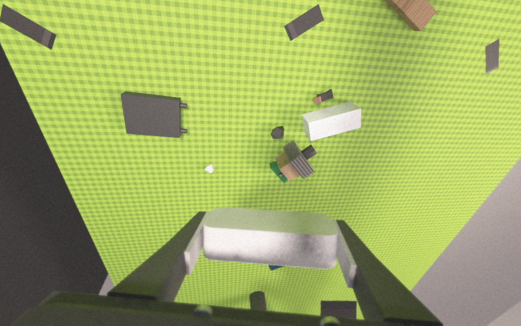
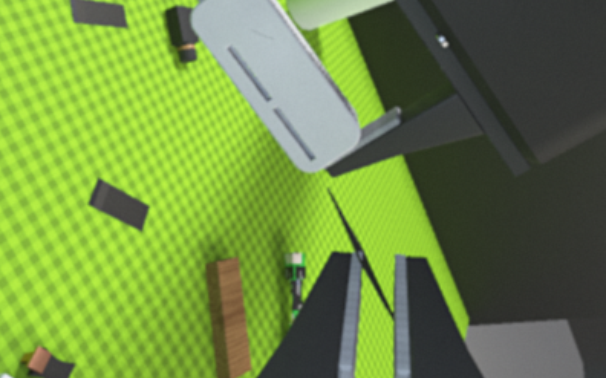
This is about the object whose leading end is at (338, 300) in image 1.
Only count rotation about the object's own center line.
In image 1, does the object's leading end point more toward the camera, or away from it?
Toward

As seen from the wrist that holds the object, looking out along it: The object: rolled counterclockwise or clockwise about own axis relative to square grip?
Counterclockwise

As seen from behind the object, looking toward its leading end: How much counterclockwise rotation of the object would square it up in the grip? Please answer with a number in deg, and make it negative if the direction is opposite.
-30
